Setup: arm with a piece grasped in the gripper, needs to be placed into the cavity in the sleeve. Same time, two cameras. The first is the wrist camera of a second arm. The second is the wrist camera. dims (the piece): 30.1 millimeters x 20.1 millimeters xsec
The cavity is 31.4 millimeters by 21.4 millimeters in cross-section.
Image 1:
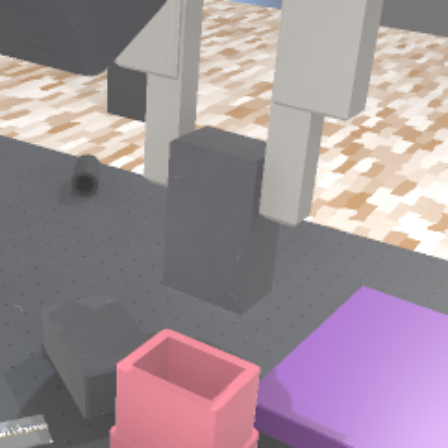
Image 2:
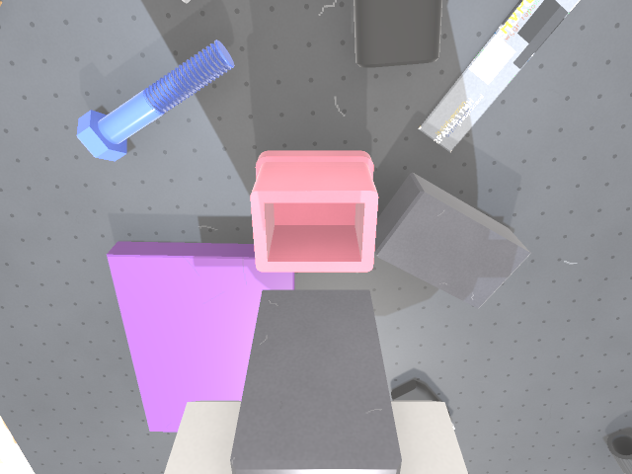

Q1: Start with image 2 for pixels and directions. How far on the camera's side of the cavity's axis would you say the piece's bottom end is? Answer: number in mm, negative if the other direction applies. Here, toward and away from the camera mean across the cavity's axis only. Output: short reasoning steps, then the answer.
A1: Image 2: tip at [316, 315], cavity at [314, 233]
Image 1: tip at [217, 290], cavity at [188, 366]
Let g be the gap along the axis, d the offset away from image 2's camera, and s the offset to the right in image 2
s ≈ 0.5 mm
In image 2 it looks 24.1 mm out along the axis: 0.47 g + 0.88 d = 24.1
In image 1 it looks 25.6 mm out along the axis: 0.81 g + 0.49 d + 0.31 s = 25.6
Solving: g = 21.9 mm, d = 15.7 mm
Answer: -15.7
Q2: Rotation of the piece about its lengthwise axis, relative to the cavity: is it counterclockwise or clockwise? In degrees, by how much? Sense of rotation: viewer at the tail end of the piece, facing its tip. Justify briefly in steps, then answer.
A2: Across its tip, its midline runs from [268, 315] to [363, 315]
Matched to the cavity, that would run from [268, 315] to [363, 315]
So it's rolled about 0°
Answer: 0 degrees
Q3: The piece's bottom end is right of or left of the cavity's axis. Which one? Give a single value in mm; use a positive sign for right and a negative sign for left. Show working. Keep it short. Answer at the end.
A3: Tip at [316, 315], cavity at [314, 233]
Gap along the axis ≈ 21.8 mm
Pushed straight in, it lands at [316, 274]
Its miss has a component of 1.6 px right
Scale that way ≈ 3.02 px/mm
Offset = 1.6 / 3.02 = 0.5 mm
Answer: 0.5
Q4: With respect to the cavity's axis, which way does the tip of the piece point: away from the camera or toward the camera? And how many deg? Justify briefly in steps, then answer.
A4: Tip at [316, 315]
30 mm back along its center line: [316, 401]
If it were straight, that would be at [316, 400]
The difference has a component of 1.6 px away from the camera
At about 3.05 px/mm, that's 1.6 / 3.05 = 0.5 mm
Its tail end leans asin(0.5 / 30) = 1° that way, so its tip points toward the camera
Answer: Toward, 1 degree
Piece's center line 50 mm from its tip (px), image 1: [229, 146]
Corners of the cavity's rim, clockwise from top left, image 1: [131, 365], [168, 336], [245, 368], [211, 401]
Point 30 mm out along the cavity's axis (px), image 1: [193, 288]
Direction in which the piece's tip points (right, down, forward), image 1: [-0.07, 0.87, 0.49]
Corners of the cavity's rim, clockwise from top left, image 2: [263, 203], [364, 203], [361, 261], [267, 261]
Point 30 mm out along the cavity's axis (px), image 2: [314, 288]
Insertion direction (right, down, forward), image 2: [0.00, -0.46, 0.89]
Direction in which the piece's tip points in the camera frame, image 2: [0.00, -0.47, 0.88]
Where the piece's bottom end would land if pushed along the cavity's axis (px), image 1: [212, 345]
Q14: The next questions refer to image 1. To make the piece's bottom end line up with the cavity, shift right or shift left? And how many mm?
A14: Left, 7.6 mm
